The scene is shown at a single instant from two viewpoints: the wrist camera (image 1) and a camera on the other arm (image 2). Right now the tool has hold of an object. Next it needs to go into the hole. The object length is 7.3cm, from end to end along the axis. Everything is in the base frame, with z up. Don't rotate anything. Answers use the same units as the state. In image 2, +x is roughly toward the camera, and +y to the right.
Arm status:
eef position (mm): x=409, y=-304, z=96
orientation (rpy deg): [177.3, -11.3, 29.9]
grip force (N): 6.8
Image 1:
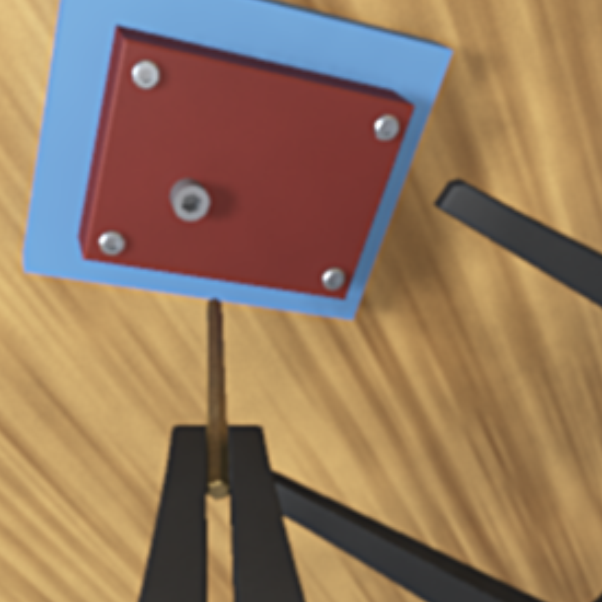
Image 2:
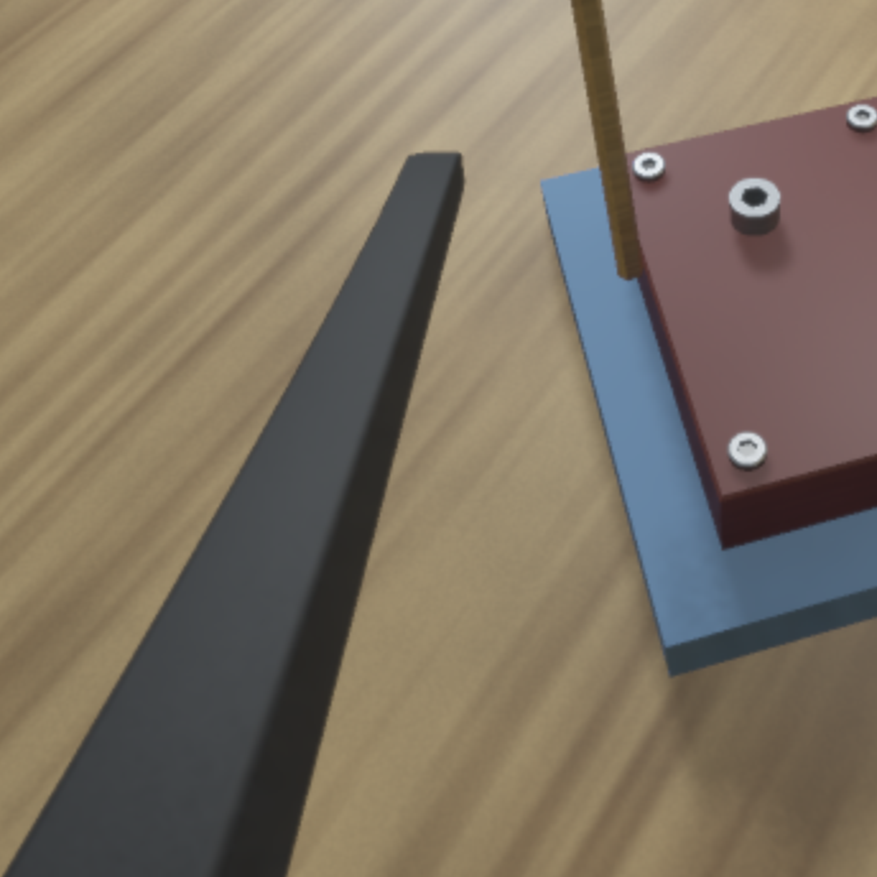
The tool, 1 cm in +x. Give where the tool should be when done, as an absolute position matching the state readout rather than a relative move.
x=419, y=-304, z=96

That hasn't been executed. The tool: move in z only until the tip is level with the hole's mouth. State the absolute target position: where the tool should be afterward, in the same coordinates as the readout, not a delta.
x=409, y=-304, z=94
